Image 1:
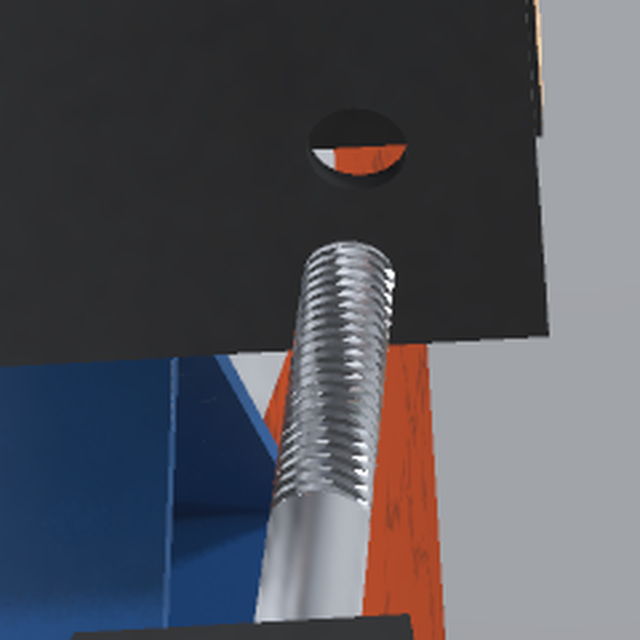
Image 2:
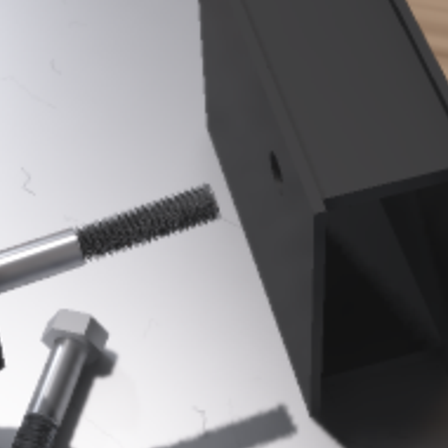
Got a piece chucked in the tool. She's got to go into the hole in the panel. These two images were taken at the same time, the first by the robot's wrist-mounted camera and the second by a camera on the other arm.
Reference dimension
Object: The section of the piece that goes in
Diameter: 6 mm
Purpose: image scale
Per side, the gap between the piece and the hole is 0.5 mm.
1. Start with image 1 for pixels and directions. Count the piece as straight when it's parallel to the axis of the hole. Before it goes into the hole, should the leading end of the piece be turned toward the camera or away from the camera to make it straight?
away
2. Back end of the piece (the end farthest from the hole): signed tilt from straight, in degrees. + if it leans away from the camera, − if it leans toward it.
5°
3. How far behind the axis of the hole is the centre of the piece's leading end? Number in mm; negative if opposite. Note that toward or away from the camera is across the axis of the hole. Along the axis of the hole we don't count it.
2.2
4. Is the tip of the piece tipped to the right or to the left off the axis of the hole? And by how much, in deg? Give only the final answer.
1° right
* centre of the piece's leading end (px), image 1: (349, 271)
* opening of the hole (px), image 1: (356, 149)
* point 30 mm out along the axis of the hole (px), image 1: (327, 466)
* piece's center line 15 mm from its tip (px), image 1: (328, 450)
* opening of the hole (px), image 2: (276, 173)
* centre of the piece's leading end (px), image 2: (213, 201)
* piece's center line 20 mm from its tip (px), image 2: (81, 245)
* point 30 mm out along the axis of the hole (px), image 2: (76, 221)
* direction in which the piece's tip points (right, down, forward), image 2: [0.92, -0.30, 0.25]
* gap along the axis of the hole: 10.3 mm
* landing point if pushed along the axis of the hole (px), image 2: (281, 184)
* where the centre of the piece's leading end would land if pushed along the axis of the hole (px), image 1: (357, 175)
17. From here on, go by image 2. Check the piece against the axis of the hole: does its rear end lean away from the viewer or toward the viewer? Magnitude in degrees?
1° toward
